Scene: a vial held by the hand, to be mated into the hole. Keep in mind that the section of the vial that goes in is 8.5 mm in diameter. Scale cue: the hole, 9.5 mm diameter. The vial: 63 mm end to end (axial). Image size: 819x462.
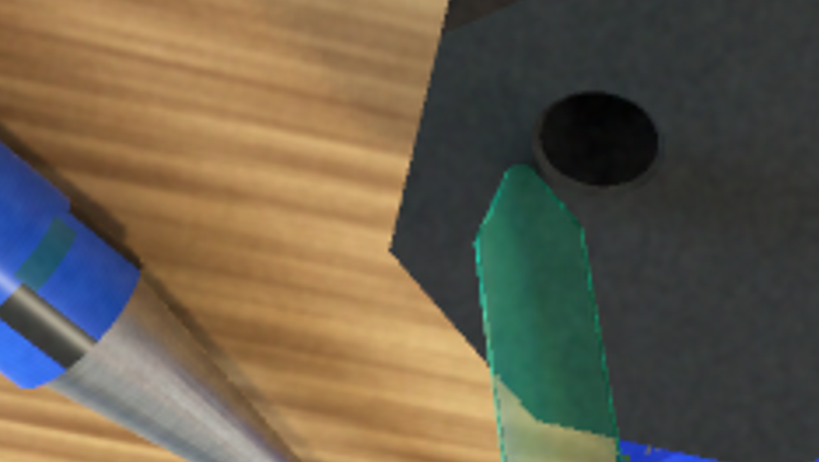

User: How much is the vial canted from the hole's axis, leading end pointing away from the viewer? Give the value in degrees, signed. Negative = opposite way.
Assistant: -4
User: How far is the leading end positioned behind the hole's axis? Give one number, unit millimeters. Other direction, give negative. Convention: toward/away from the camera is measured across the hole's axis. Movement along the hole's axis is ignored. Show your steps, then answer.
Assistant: Leading end at (519, 173), hole at (598, 145)
Gap along the axis ≈ 0.4 mm
Pushed straight in, it lands at (520, 170)
Its miss has a component of 37.6 px away from the viewer
Scale that way ≈ 9.69 px/mm
Offset = 37.6 / 9.69 = 3.9 mm
=> +3.9
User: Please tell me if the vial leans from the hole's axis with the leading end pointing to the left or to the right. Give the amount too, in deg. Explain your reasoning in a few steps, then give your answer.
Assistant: Leading end at (519, 173)
20 mm back along its center line: (547, 361)
If it were straight, that would be at (488, 343)
The difference has a component of 60.5 px to the right
At about 13.67 px/mm, that's 60.5 / 13.67 = 4.4 mm
Its tail end leans asin(4.4 / 20) = 13° that way, so its leading end points to the left
=> 13 degrees left
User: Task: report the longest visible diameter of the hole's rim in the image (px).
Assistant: 119
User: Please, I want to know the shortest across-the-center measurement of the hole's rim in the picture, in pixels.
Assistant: 93
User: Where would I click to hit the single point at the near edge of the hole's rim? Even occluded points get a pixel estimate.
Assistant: (606, 98)
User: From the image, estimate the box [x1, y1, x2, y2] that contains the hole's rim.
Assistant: [539, 97, 658, 191]
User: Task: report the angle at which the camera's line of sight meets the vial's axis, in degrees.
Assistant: 45
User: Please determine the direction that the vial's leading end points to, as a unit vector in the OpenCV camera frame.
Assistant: [-0.20, -0.74, 0.64]
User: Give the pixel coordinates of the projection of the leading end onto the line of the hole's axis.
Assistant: (598, 148)
